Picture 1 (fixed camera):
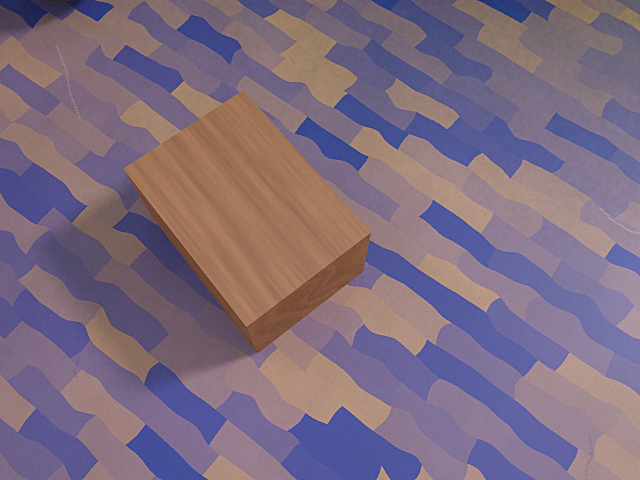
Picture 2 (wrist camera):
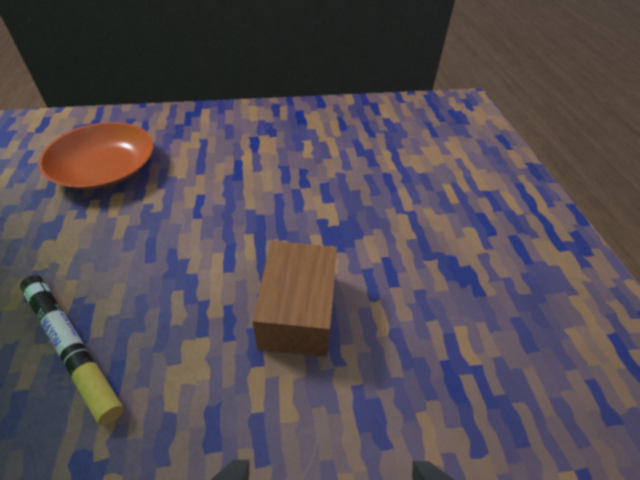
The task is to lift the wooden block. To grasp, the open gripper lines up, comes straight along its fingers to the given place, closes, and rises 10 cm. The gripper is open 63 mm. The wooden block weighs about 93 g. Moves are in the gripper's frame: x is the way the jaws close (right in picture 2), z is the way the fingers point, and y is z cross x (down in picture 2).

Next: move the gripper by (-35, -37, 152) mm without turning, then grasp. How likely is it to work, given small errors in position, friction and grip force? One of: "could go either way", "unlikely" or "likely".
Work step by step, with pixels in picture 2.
Open fingertips: (233, 296) and (318, 297)
Their height above the table: 25 mm
Way in: a finger hits the wooden block at (324, 308).
Answer: unlikely

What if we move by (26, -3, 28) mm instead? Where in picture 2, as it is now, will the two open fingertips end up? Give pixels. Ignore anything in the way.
(316, 424) and (454, 425)
